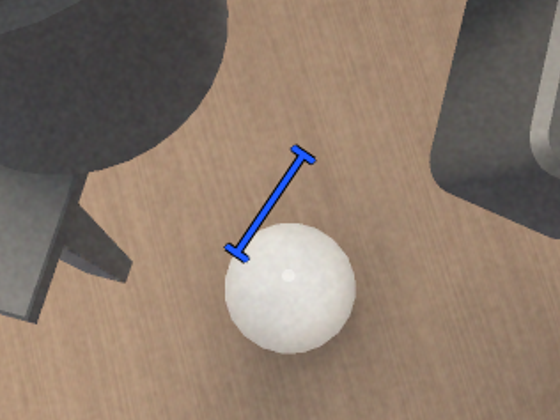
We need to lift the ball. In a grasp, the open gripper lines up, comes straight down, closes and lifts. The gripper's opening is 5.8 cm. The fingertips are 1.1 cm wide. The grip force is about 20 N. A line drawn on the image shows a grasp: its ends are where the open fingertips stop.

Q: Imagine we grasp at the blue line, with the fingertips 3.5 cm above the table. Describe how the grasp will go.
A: A finger hits the ball on the way in.
